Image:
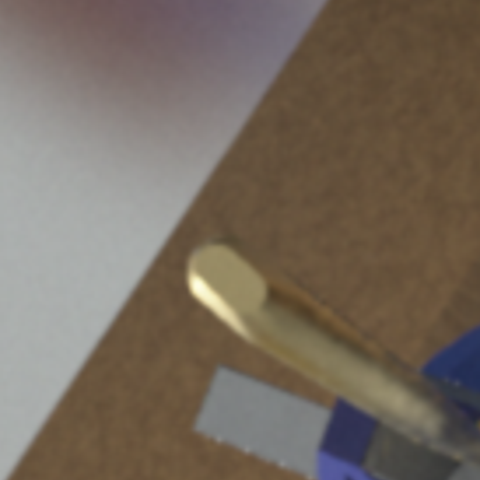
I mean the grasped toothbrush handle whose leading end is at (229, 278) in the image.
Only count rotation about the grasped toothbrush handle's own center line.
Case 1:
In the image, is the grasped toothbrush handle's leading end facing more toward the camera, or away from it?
Toward
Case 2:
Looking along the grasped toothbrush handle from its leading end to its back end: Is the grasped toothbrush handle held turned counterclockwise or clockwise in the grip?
Clockwise
